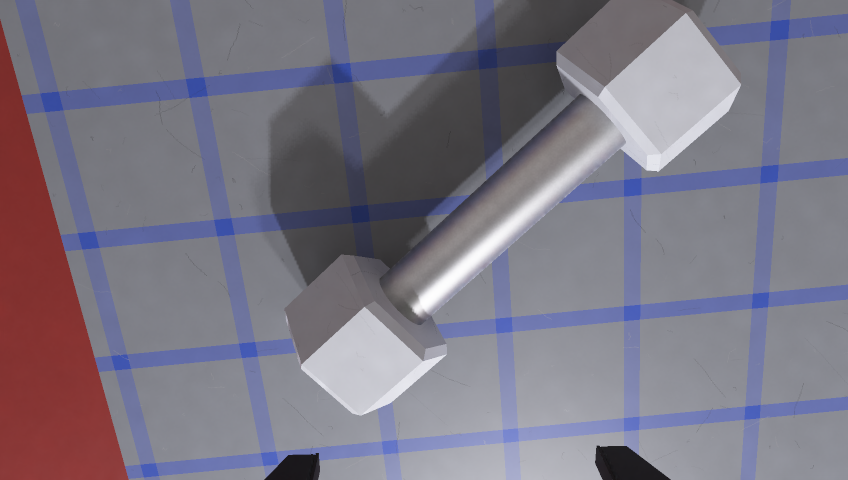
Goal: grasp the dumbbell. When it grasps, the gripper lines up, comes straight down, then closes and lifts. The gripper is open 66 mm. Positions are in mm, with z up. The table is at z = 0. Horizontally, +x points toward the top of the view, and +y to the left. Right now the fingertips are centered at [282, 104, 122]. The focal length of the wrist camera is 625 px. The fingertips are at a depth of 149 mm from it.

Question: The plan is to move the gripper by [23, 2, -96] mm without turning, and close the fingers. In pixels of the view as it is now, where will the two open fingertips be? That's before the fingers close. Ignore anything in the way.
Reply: [345, 245] and [521, 241]

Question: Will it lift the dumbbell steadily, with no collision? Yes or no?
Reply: No

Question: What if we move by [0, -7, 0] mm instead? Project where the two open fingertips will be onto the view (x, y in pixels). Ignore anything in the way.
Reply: [350, 461] and [625, 453]

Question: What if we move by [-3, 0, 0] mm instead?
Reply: [320, 471] and [594, 463]
